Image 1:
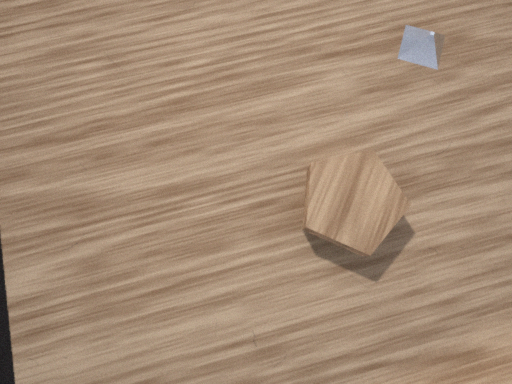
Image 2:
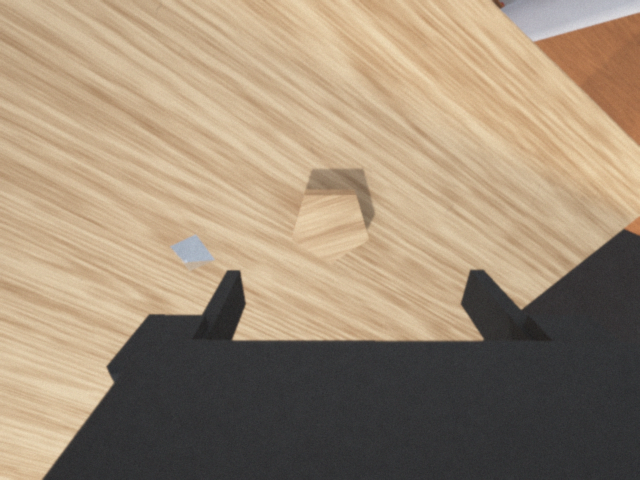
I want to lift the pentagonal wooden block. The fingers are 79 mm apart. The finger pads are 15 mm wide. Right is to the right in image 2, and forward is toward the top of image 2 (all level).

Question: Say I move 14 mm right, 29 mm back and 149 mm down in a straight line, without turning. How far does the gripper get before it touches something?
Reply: About 133 mm
